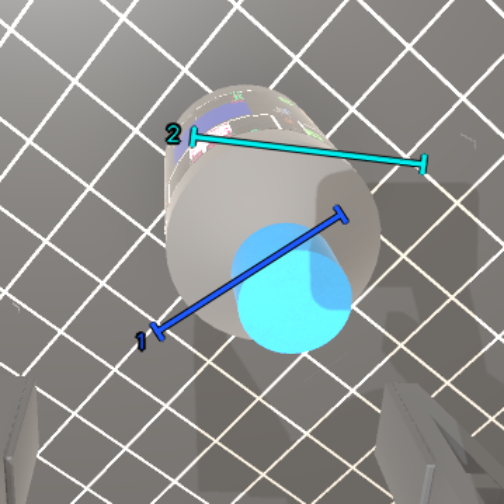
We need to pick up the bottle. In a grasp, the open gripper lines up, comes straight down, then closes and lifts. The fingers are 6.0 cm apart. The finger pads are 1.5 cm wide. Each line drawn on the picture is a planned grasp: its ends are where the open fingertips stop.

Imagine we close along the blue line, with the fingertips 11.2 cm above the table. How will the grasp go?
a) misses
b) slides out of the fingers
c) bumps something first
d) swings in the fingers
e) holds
e
